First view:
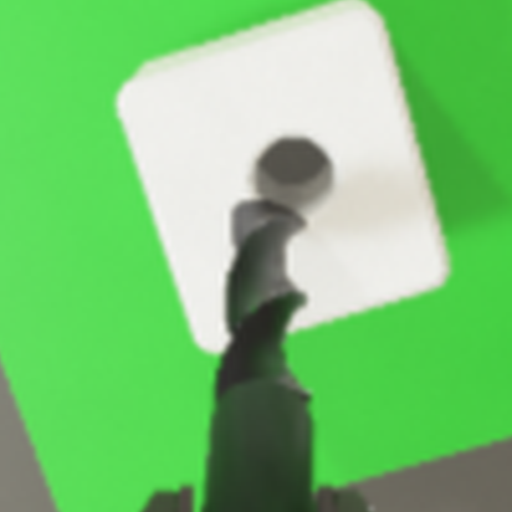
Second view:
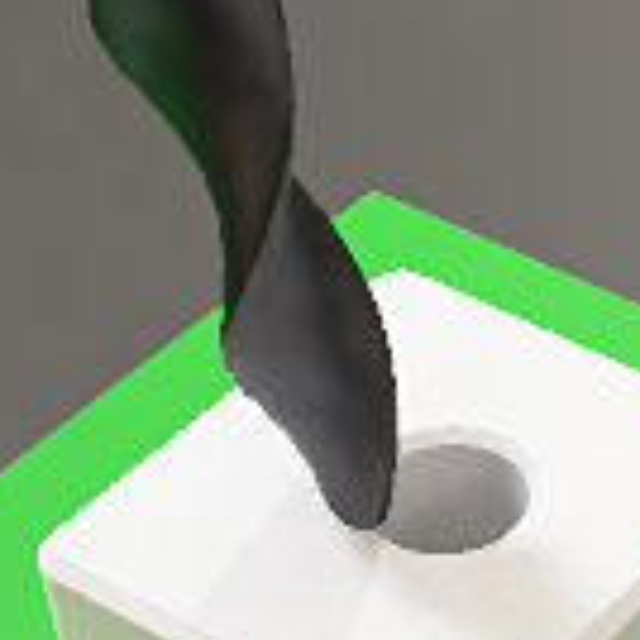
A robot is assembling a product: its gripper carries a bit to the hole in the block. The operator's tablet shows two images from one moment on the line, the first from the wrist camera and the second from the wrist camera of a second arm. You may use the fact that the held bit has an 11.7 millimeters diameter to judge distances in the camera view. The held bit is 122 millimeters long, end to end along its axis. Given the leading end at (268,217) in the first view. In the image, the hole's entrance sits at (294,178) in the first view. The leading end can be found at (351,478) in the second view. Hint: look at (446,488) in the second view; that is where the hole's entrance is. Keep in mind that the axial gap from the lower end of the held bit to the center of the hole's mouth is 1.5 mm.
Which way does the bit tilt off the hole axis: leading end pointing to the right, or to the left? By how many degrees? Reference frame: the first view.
0.4° right

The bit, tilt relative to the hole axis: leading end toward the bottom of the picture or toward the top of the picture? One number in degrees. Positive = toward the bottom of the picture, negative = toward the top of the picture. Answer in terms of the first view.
-8.8

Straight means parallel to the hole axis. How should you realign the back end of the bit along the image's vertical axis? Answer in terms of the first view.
Tilt it up

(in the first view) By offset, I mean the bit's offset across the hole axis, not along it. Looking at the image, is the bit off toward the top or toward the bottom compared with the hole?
It's off toward the bottom of the image.

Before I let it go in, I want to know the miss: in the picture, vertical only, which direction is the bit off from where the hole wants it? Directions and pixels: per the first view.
Down
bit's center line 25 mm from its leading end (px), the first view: (266,279)
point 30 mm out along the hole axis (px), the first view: (297,215)
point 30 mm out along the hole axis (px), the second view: (409,156)
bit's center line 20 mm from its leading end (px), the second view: (282,281)
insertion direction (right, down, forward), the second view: [-0.01, 0.70, 0.72]
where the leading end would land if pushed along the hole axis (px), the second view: (354,493)
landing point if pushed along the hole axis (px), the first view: (268,215)
